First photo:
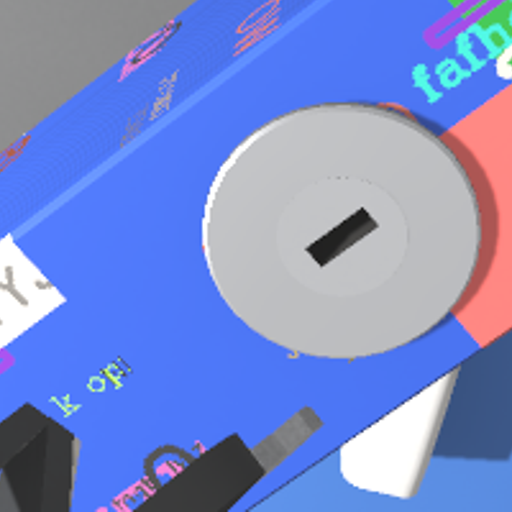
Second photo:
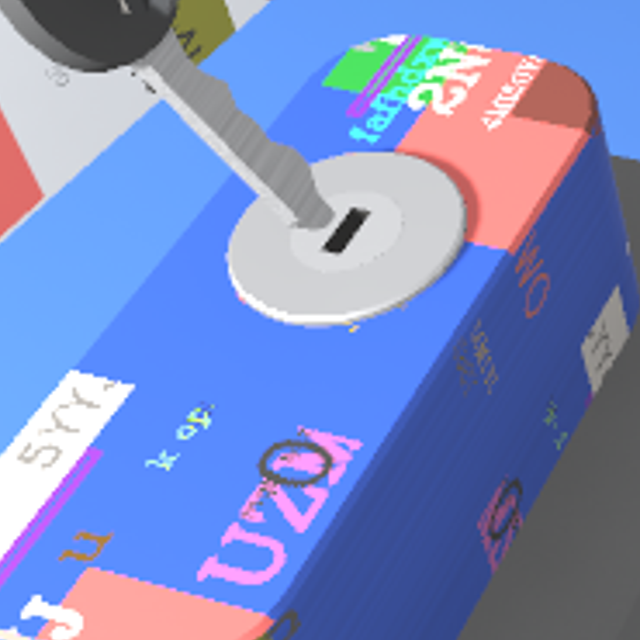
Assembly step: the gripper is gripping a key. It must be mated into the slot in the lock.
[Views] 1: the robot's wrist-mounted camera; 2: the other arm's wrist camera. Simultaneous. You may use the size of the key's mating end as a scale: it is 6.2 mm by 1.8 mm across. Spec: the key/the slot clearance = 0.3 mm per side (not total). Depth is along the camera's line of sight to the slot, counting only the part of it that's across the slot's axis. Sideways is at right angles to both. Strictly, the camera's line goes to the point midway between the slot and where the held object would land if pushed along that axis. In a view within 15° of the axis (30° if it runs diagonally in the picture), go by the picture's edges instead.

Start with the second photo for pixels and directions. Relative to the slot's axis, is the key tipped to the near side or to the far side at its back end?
far side
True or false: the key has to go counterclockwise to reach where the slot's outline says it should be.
False.
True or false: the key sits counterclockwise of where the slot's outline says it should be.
True.
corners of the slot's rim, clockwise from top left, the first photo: [304, 248], [362, 206], [379, 225], [321, 267]
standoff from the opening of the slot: 12.3 mm
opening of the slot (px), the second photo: [346, 230]
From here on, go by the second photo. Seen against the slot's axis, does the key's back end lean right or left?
left
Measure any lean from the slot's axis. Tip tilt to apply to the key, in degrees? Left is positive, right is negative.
+22°
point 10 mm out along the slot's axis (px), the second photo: [323, 166]
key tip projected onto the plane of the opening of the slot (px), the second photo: [354, 301]
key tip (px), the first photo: [309, 422]
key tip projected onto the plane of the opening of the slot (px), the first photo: [307, 338]
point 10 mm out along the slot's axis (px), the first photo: [346, 295]
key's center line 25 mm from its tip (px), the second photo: [155, 45]
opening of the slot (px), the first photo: [342, 237]
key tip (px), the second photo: [326, 222]
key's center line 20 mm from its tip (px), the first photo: [220, 491]
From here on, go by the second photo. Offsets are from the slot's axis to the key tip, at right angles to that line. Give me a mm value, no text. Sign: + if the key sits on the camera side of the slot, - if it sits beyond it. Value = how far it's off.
10.9
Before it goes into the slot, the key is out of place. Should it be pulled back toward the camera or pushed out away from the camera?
Pushed out
